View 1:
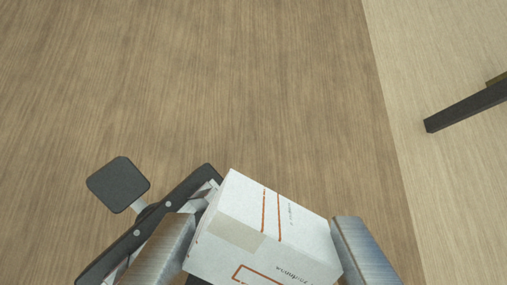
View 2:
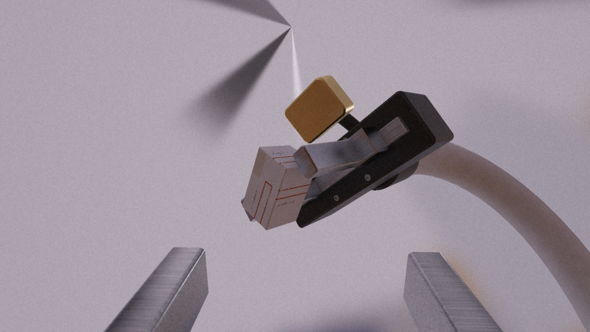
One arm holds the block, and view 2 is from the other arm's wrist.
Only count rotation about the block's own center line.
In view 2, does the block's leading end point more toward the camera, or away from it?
Toward
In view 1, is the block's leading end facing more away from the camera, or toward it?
Away
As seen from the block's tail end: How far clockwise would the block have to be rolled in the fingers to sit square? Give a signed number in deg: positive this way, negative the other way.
-30
